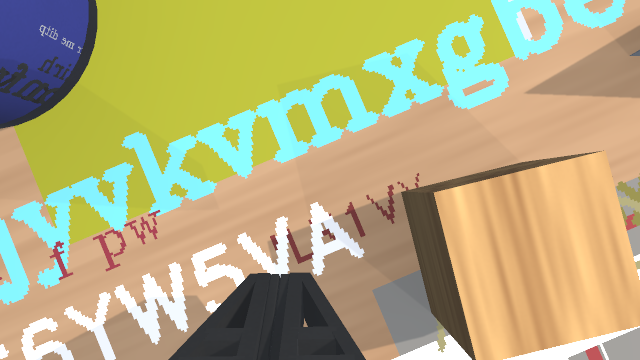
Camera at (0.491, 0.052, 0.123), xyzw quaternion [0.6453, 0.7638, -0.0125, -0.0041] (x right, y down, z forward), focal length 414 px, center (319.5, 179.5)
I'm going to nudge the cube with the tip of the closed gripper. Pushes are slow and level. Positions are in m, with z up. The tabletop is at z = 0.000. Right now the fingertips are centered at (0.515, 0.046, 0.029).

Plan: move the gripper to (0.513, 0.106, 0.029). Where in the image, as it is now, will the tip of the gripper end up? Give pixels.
(546, 328)

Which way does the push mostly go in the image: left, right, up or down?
right

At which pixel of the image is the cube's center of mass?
(503, 245)

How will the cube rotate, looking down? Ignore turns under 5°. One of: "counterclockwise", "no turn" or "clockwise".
counterclockwise
